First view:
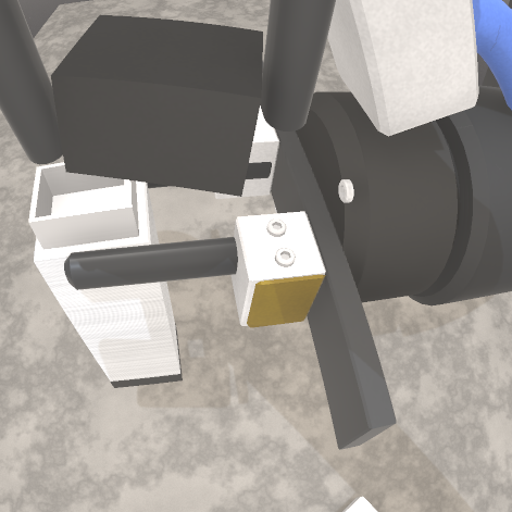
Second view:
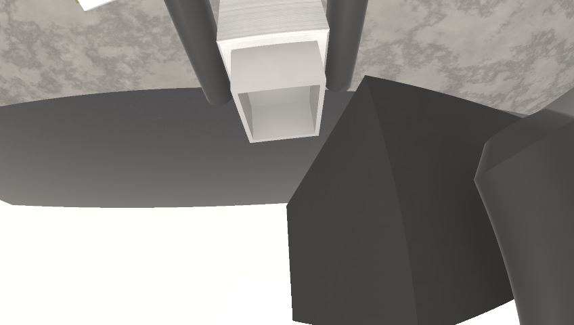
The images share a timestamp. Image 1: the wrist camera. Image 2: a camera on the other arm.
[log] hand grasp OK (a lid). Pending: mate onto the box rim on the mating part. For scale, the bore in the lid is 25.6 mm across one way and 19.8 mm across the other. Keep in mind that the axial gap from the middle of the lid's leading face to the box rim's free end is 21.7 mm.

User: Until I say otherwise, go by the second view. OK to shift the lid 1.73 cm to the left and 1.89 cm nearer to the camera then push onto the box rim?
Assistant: Not yet. That move goes the wrong way. Swing the lid's tail end 8 degrees further from the camera, pivoting on its leading end. Turn it 15 degrees anticlockwise, as seen from its tail end. Move the lid 1.73 cm to the left and 1.89 cm further from the camera. Then slide it straight on.
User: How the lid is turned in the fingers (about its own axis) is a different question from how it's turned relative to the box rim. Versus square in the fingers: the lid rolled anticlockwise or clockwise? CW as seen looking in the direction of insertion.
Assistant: Clockwise
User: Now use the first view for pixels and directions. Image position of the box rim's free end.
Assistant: [80, 185]
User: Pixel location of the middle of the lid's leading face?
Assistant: [164, 141]
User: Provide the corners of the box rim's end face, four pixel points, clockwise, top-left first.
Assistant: [36, 167], [129, 151], [131, 206], [28, 222]
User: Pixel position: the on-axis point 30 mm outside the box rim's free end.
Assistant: [44, 81]
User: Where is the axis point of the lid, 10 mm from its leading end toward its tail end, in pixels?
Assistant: [166, 93]
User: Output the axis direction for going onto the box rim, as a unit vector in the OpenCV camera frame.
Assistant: [0.09, 0.56, 0.83]
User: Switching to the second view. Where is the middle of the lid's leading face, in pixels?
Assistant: [394, 166]
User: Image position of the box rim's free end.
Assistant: [281, 116]
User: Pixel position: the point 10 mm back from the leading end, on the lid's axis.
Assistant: [409, 239]
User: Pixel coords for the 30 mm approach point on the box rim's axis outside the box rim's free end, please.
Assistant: [296, 251]
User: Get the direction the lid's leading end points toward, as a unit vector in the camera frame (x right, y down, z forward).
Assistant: [-0.05, -0.88, 0.48]
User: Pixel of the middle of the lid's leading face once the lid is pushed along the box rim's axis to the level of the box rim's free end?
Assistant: [358, 45]
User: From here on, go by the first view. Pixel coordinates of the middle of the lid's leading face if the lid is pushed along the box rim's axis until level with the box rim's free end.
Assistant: [175, 218]
